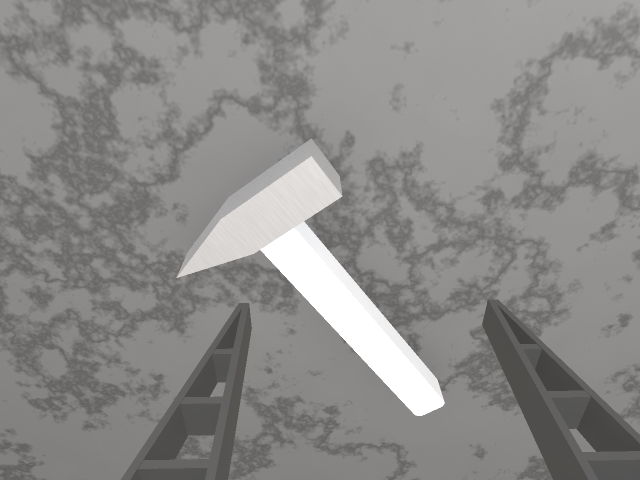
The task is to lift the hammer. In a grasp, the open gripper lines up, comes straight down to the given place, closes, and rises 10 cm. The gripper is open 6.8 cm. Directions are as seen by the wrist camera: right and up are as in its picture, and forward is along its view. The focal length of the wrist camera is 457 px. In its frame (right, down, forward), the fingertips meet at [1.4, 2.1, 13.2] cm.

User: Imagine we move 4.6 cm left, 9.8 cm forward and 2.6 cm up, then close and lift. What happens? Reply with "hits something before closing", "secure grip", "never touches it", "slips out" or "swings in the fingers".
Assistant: secure grip

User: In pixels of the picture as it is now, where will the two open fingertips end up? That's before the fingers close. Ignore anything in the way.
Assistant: [189, 231] and [324, 229]

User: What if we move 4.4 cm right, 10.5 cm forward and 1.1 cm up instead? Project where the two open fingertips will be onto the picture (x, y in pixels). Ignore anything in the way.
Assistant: [365, 261] and [495, 259]

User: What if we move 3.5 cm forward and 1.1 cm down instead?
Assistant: [265, 330] and [450, 327]

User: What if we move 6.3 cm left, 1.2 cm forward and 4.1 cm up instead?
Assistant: [57, 179] and [273, 176]

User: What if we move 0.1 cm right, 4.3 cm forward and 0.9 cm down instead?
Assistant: [269, 320] and [446, 317]

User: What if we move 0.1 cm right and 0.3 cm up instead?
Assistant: [253, 304] and [487, 301]

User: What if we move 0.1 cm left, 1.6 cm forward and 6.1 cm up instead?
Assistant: [253, 119] and [463, 117]
